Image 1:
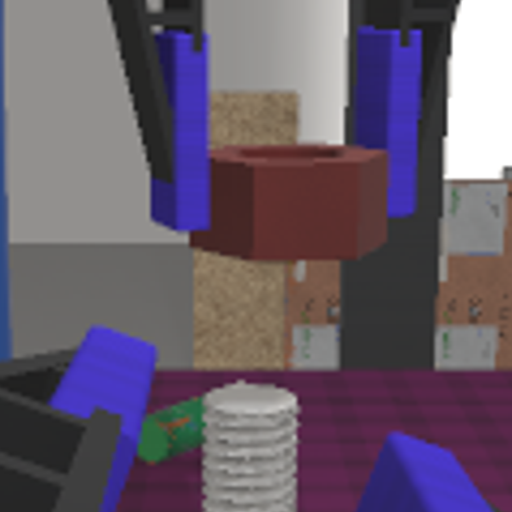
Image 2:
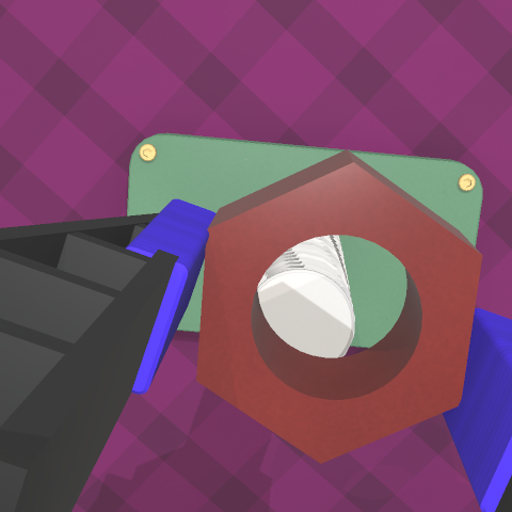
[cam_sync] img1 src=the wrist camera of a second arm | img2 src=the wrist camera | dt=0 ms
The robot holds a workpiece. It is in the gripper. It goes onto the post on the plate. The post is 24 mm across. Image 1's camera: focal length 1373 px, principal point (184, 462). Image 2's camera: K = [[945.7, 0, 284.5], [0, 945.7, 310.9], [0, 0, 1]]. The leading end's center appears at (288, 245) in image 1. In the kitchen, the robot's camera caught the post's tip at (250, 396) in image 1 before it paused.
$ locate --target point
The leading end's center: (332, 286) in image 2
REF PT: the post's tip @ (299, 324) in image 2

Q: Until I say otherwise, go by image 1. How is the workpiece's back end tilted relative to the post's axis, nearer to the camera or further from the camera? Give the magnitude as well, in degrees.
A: 0°
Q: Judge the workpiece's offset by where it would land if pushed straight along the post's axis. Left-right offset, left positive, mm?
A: -8 mm
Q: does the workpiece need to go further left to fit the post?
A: yes
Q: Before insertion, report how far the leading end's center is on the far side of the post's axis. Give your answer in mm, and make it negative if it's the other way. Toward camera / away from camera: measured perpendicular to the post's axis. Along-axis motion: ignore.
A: -16
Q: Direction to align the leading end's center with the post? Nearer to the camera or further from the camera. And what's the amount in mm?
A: 16 mm further
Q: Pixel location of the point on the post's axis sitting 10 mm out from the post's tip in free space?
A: (250, 357)
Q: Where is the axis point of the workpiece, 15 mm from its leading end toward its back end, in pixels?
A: (289, 178)
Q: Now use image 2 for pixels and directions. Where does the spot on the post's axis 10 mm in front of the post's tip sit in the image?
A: (299, 337)
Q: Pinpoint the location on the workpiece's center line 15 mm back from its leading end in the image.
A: (335, 309)
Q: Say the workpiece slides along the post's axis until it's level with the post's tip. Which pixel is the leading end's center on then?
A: (326, 241)
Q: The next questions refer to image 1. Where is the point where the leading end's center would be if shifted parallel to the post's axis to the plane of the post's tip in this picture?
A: (285, 416)
